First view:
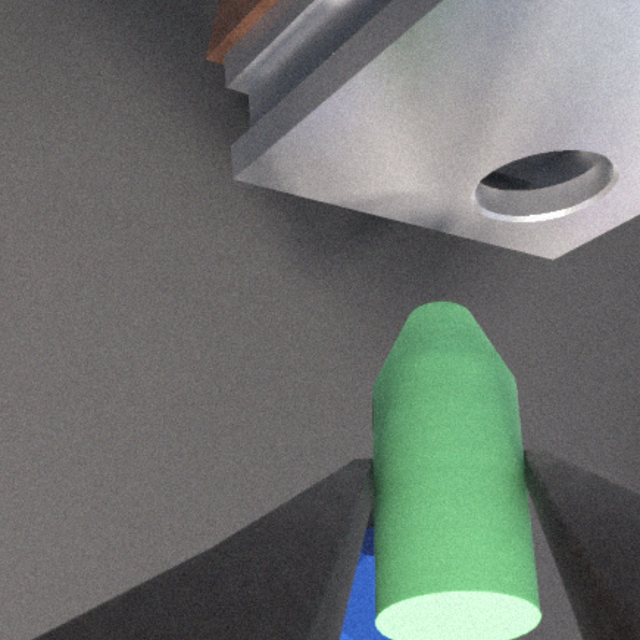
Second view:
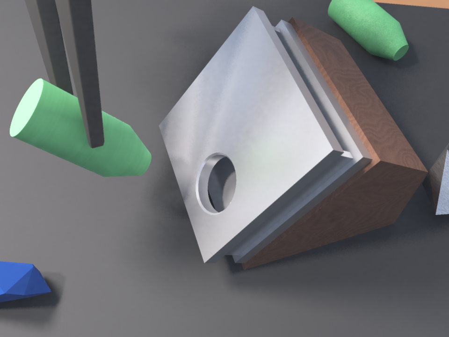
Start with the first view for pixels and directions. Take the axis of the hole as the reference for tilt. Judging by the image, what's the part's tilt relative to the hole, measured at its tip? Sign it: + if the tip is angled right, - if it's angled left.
3°

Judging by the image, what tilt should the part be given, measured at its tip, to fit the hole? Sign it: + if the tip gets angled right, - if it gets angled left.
-3°

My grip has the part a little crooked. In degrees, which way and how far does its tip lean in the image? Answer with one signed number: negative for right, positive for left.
-3°

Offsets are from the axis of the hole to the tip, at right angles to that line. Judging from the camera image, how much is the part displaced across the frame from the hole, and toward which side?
21.9 mm toward the left

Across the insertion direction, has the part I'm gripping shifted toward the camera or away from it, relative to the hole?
It has shifted toward the camera.

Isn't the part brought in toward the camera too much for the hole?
Yes

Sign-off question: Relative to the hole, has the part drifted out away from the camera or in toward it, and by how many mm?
In toward the camera, 3.5 mm

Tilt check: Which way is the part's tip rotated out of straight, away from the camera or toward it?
The tip is rotated 15° away from the camera.

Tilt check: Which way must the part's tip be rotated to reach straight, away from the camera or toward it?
The tip must be rotated 15° toward the camera.
